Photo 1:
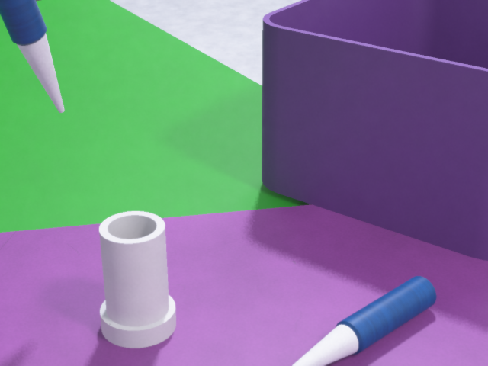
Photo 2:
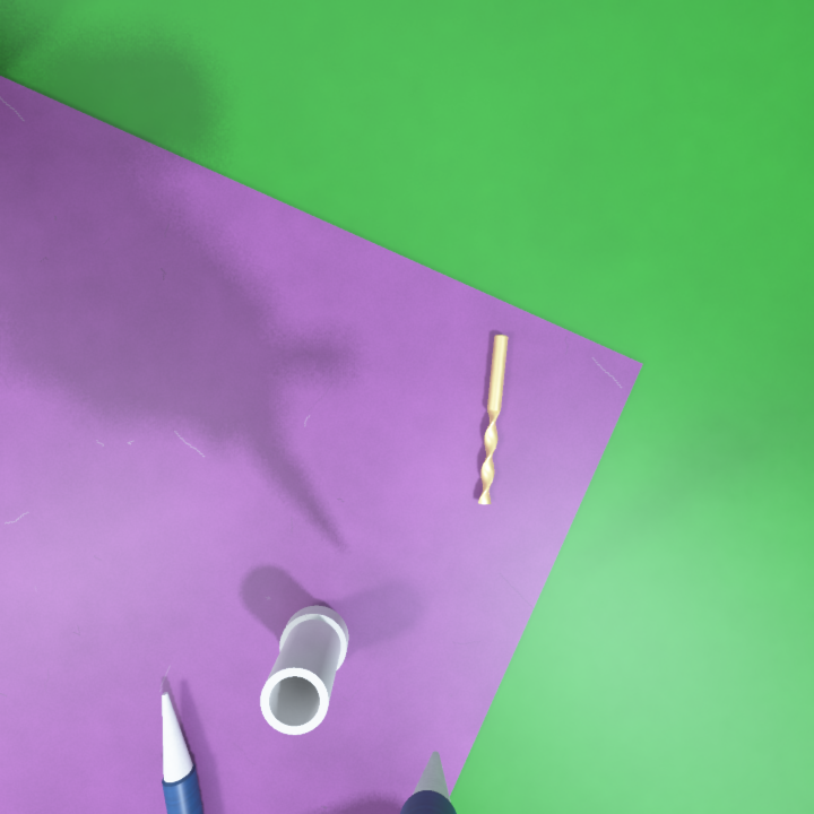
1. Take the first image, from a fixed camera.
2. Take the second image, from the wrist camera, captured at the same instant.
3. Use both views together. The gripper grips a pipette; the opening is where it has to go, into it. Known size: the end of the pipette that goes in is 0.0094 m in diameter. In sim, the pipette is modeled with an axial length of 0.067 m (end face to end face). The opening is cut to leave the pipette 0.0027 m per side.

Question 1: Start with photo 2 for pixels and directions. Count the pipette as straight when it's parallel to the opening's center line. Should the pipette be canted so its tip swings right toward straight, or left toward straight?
Left
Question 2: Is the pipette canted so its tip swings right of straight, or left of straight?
Right
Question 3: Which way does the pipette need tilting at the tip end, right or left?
Left
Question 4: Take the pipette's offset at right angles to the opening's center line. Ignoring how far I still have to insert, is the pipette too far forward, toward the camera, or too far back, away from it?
It's too far forward.
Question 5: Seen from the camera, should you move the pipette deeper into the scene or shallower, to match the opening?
Deeper
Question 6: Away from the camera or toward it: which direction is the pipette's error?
Toward the camera.
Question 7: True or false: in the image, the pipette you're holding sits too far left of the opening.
False
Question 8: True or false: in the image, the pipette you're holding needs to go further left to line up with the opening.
True
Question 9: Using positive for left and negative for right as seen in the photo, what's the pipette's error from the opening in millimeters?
-39 mm
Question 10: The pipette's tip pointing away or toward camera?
away
